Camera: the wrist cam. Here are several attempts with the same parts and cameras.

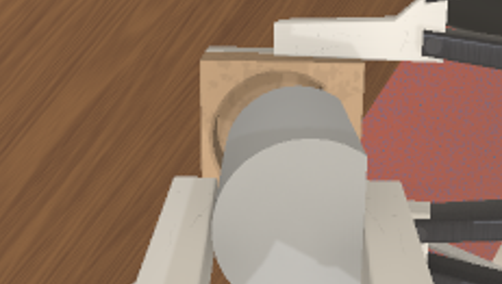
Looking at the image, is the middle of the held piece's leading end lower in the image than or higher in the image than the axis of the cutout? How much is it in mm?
higher, 0.4 mm
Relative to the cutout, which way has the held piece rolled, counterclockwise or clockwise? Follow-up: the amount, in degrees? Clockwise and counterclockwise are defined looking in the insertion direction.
0°
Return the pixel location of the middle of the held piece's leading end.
[297, 157]
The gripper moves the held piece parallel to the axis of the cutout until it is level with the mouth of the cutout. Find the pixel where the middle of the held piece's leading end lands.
[295, 140]

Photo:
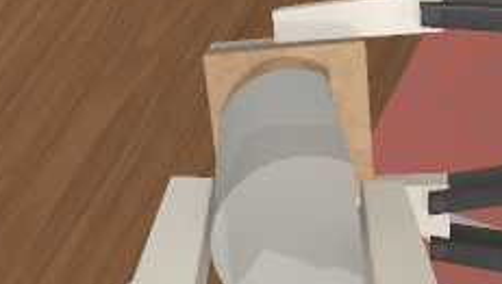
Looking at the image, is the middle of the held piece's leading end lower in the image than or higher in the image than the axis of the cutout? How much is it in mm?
higher, 2.3 mm
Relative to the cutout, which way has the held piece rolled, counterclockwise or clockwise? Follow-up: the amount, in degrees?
counterclockwise, 3°
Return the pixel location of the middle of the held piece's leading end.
[291, 138]
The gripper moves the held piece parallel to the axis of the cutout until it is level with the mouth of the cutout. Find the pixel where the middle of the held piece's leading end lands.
[291, 119]

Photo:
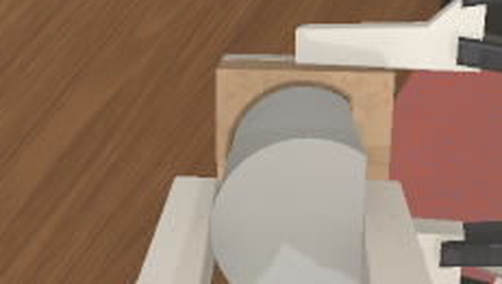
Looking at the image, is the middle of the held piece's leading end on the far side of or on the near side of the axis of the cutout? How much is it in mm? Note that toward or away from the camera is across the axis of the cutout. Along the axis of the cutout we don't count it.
0.0 mm
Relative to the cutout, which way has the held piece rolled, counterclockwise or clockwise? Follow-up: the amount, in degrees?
0°
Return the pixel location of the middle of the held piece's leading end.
[303, 157]
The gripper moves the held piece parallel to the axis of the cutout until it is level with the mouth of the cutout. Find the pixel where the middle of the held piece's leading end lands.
[303, 157]

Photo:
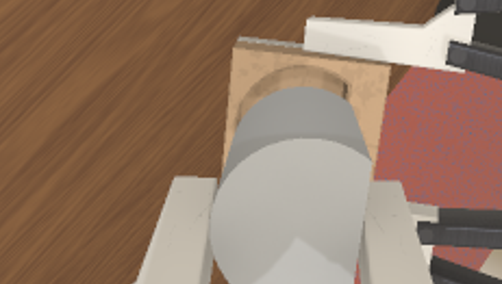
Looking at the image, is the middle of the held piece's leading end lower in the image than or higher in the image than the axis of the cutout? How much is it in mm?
0.0 mm
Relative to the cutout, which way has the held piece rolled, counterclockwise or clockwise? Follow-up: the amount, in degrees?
0°
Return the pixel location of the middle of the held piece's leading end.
[302, 157]
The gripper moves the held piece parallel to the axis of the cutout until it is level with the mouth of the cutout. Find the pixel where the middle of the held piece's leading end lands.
[301, 134]

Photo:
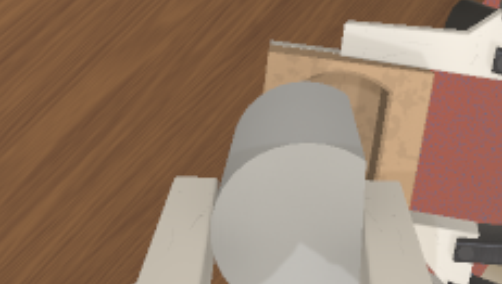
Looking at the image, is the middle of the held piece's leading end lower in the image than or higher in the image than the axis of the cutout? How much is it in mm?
higher, 0.9 mm
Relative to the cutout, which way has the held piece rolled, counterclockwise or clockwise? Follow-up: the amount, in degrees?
counterclockwise, 6°
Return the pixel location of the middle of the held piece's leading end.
[304, 152]
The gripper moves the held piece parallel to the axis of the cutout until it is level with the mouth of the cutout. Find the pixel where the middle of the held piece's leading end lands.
[303, 140]
